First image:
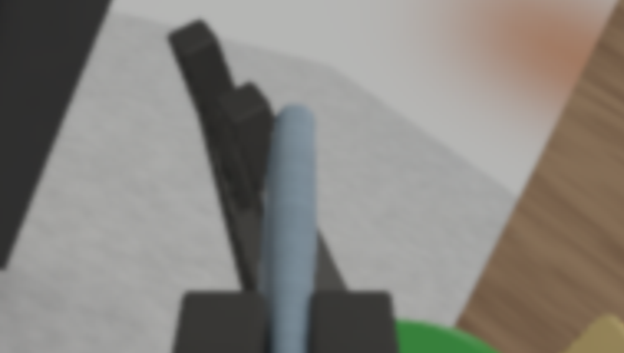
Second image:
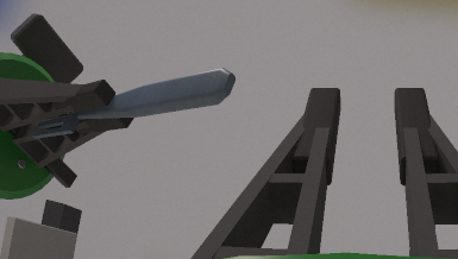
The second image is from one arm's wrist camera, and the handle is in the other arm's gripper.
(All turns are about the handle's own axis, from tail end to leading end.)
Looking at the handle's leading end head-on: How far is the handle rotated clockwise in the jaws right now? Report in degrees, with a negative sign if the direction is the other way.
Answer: -9.2
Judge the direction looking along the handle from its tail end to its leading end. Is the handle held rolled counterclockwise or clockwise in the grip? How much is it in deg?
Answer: 9.2 deg clockwise
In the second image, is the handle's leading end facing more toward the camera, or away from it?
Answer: toward
